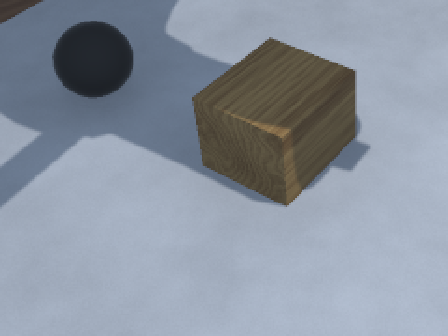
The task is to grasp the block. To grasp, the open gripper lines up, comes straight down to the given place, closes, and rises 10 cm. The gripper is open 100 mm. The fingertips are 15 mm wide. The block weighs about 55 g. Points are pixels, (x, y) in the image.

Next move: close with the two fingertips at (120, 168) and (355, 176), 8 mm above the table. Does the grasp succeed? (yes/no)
no
